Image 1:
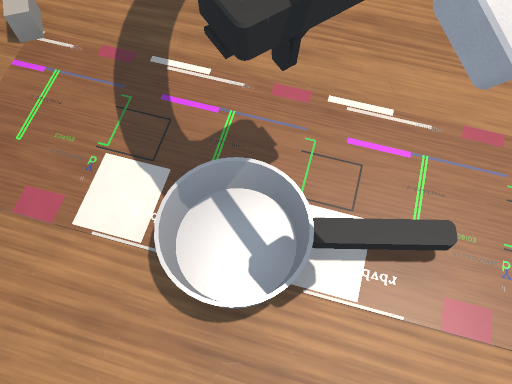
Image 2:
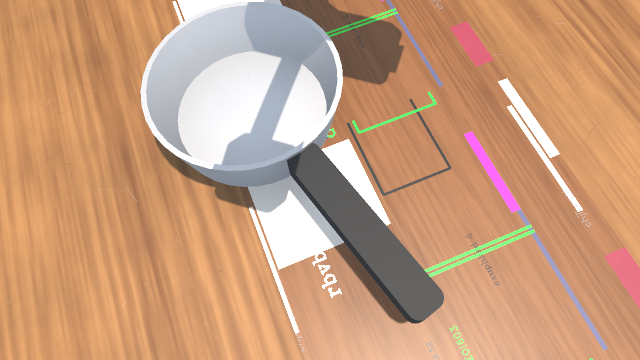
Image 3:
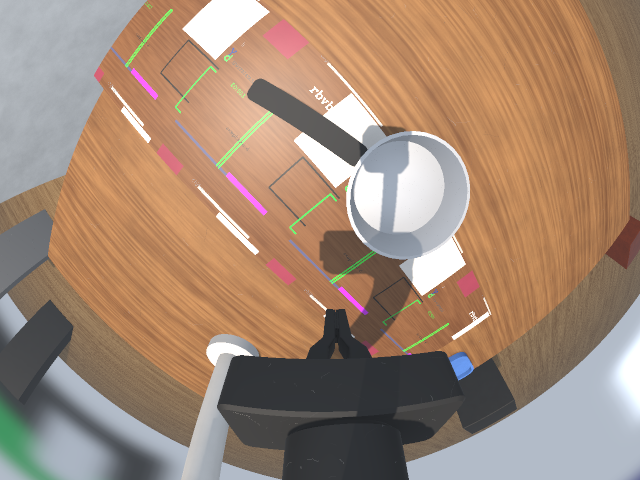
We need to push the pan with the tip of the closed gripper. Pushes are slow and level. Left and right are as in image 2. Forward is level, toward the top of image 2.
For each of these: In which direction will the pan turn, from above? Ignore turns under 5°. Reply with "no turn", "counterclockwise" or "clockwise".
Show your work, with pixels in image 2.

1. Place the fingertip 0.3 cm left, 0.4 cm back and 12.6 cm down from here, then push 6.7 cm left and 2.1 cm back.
Center of mass: (256, 111)
Path: (373, 76) to (277, 104)
The line of the push goes through the center of mass.
That leaves almost no lever to turn it.
Answer: no turn
